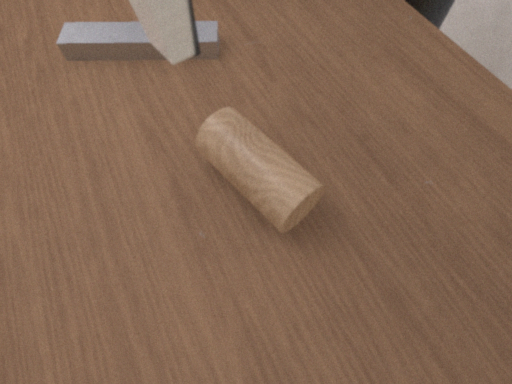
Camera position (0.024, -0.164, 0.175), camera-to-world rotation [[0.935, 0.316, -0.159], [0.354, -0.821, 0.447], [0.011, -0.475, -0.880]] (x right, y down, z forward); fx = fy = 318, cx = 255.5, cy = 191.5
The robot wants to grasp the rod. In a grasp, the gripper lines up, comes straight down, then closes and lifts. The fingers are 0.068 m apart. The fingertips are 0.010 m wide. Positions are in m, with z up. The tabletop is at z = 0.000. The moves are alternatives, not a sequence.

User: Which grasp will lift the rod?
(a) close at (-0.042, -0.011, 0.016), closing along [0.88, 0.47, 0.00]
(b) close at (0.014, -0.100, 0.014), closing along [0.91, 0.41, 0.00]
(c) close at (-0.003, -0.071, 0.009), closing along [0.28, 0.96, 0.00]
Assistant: (c)
